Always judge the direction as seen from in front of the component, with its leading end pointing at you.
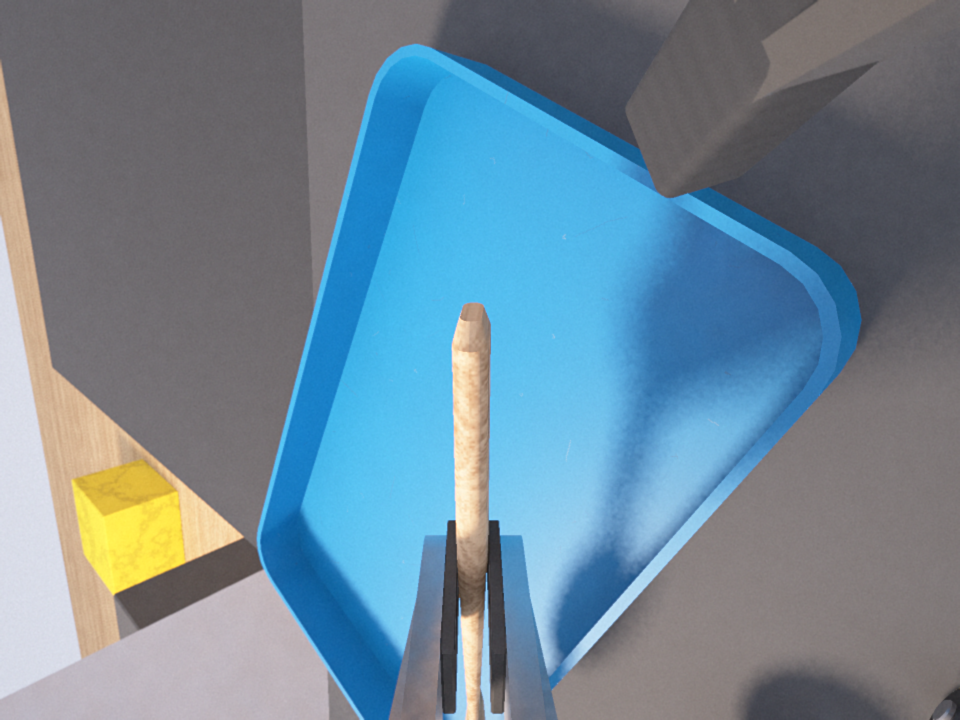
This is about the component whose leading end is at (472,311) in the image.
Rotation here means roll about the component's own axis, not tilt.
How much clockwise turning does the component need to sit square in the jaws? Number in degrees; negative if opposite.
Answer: -5
